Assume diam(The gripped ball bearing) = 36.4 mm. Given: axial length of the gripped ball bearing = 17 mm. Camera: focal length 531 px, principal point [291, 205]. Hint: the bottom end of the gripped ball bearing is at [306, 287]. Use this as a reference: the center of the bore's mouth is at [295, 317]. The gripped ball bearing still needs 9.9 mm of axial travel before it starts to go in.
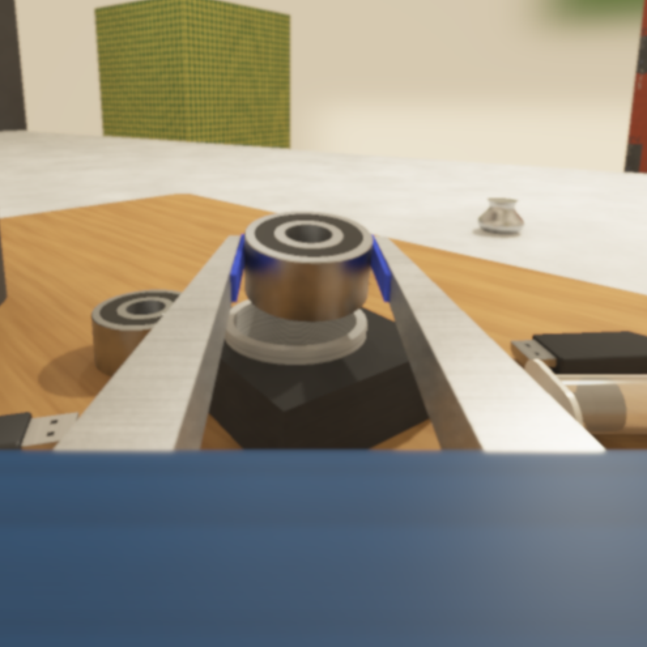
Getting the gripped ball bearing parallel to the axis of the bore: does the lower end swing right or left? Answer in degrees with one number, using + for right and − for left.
2
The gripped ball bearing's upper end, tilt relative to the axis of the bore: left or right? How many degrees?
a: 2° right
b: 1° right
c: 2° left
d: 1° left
a
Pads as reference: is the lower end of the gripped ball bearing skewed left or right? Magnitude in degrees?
left, 2°
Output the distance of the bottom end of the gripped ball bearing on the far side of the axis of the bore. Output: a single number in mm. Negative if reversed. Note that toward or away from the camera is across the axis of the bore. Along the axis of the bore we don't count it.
-1.2
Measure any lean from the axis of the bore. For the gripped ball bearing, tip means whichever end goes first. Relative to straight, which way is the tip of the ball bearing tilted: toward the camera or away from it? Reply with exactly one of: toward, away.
away
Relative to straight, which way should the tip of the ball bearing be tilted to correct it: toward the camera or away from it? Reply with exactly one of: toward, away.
toward
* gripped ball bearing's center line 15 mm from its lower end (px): [308, 241]
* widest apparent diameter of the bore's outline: 123 px
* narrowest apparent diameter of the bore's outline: 50 px
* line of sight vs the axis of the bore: 67°
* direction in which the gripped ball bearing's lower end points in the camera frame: [-0.03, 0.94, 0.35]
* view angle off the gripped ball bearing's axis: 61°
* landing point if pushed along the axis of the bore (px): [306, 319]
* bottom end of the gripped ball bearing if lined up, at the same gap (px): [295, 286]
